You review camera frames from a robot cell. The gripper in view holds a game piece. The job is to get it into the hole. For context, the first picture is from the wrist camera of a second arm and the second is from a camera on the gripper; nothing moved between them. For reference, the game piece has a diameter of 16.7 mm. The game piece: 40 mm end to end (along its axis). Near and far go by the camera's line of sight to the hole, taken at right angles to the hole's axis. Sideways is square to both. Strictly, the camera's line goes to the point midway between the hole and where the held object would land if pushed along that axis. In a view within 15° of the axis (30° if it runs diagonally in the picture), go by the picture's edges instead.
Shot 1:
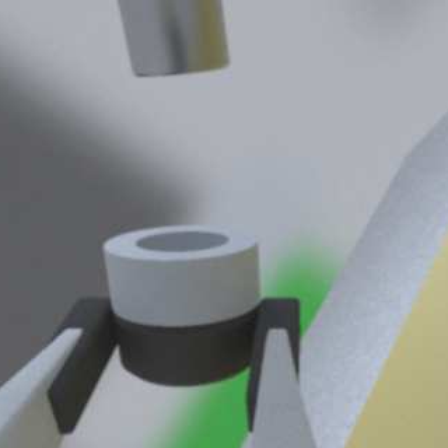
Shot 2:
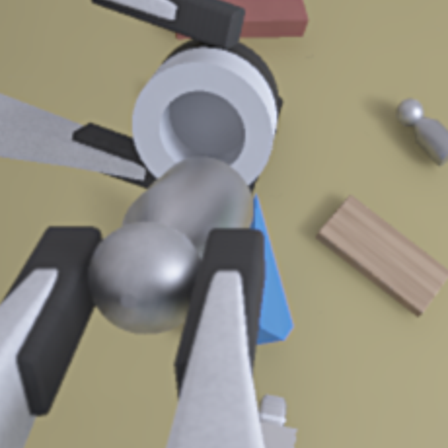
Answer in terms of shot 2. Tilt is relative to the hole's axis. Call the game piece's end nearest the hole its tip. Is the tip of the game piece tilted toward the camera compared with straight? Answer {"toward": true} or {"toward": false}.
{"toward": false}

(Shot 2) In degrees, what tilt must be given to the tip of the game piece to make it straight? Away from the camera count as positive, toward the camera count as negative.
-4°

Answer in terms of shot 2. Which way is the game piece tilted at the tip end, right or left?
Right

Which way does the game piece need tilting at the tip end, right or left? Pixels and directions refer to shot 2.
Left

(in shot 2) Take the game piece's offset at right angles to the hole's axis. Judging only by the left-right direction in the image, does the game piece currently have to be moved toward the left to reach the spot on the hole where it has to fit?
Yes

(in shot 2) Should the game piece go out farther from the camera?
No

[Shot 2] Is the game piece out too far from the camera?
Yes

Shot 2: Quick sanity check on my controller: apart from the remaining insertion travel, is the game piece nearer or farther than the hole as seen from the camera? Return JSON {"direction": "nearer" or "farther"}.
{"direction": "farther"}
